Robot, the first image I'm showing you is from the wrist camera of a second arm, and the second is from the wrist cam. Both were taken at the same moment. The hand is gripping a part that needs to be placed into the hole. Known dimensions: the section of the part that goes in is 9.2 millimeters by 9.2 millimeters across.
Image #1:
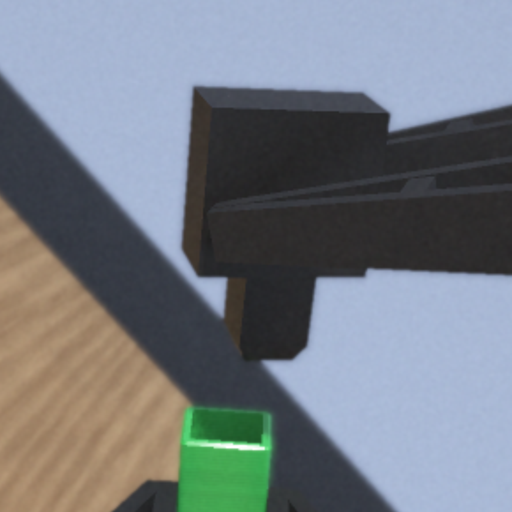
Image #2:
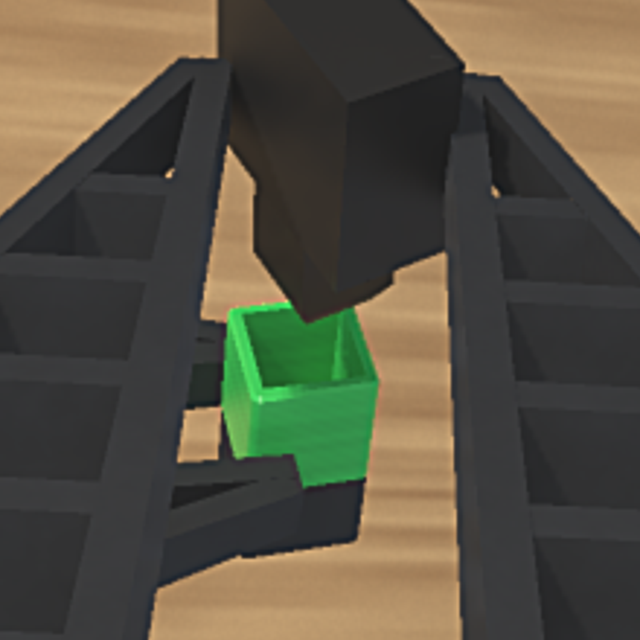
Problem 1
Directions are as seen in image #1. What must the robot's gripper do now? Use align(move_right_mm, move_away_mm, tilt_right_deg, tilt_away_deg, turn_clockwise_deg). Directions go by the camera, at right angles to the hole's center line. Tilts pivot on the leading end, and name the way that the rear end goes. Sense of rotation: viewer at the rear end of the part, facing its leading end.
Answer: align(-4.0, 0.0, -2, 3, 15)

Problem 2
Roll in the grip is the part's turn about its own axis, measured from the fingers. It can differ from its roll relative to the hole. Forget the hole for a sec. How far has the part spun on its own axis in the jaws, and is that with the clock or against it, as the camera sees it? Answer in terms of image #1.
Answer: 31 degrees against the clock

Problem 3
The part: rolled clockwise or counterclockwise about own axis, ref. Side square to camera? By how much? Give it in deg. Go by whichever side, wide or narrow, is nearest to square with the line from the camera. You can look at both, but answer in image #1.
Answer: 17° counterclockwise
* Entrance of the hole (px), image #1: [227, 425]
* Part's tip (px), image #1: [262, 350]
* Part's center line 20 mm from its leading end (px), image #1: [279, 204]
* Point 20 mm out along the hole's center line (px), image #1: [236, 286]
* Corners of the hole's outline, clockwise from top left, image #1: [193, 408], [262, 413], [262, 443], [189, 438]
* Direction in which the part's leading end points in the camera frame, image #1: [-0.09, 0.86, 0.51]
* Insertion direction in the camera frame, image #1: [-0.06, 0.88, 0.47]
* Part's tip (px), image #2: [321, 287]
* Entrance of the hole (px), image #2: [303, 344]
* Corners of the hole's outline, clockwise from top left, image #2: [241, 313], [341, 301], [366, 375], [263, 389]
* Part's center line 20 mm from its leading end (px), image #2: [330, 121]
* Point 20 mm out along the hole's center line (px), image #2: [319, 186]
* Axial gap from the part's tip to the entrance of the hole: 11 mm
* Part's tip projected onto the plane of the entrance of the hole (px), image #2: [312, 375]
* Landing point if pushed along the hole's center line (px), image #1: [256, 428]

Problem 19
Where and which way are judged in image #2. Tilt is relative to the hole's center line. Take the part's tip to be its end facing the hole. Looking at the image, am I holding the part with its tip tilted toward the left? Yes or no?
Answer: No

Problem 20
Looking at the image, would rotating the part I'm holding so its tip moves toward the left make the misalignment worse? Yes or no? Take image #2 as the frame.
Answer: No

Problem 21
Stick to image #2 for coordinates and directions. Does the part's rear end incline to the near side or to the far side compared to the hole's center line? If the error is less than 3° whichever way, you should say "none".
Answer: none
